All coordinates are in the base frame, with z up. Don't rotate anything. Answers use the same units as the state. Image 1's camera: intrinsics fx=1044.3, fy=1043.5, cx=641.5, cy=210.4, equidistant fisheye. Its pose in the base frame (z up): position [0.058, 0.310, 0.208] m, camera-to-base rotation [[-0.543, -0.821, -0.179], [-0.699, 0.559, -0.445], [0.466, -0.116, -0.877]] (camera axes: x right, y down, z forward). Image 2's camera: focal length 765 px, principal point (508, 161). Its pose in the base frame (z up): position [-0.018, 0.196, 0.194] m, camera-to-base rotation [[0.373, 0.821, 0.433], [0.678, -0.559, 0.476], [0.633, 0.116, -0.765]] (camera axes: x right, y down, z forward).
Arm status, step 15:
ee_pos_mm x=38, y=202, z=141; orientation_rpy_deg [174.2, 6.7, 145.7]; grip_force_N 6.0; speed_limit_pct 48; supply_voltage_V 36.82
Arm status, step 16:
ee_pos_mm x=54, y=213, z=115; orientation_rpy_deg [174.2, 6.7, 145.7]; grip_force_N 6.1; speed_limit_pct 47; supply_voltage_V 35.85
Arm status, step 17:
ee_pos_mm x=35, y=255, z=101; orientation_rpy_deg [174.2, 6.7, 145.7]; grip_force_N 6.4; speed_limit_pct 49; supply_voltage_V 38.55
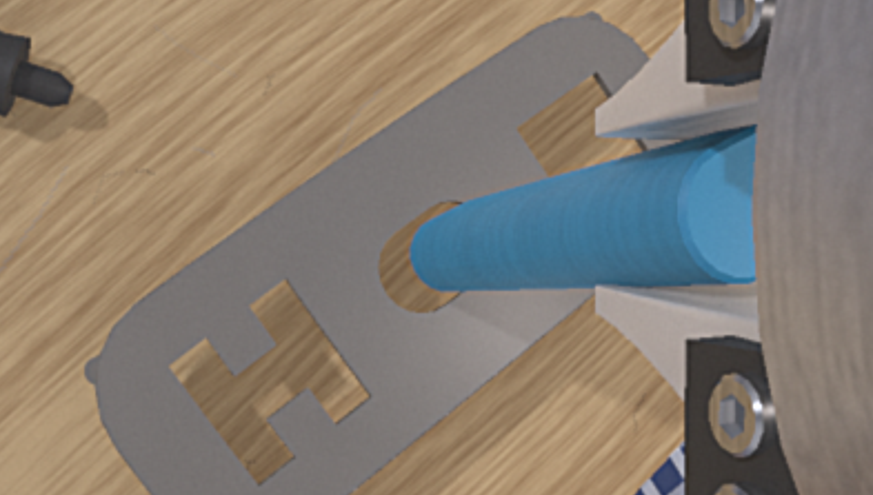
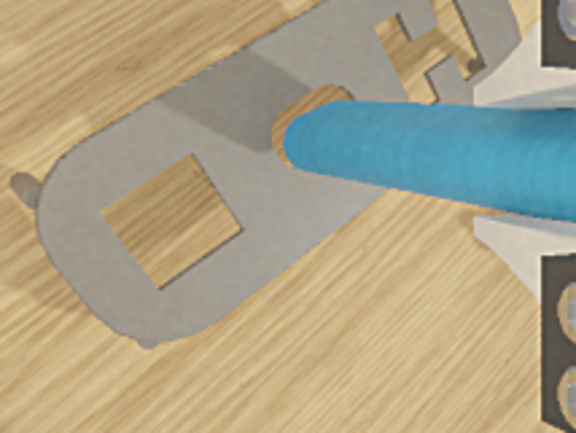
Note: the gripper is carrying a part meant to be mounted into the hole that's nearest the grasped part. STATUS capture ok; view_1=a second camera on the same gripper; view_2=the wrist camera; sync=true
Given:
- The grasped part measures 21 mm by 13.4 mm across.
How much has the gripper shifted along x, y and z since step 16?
x=-19, y=42, z=-14
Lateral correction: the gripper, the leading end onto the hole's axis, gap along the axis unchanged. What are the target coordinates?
x=35, y=258, z=101
